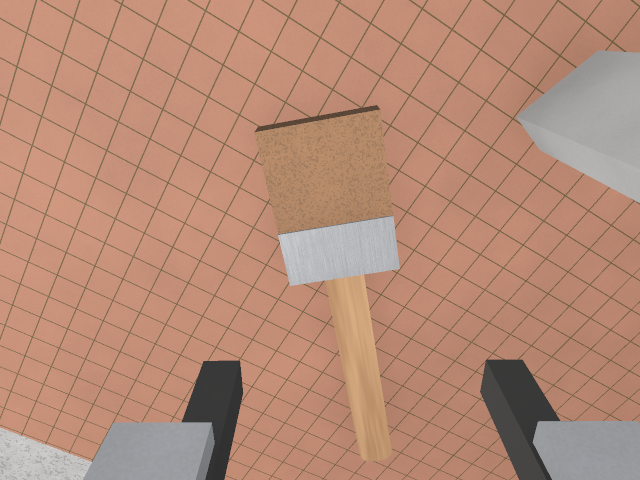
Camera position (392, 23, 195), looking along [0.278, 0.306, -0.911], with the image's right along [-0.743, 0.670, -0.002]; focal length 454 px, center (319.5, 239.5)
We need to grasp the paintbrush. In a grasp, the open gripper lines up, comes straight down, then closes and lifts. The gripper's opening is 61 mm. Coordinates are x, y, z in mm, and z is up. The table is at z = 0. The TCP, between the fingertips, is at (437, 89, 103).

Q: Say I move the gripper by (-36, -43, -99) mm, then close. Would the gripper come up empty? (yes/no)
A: yes

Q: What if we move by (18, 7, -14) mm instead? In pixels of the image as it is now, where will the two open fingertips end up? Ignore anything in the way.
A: (223, 387) and (428, 387)

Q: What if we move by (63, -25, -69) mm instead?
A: (118, 305) and (265, 304)
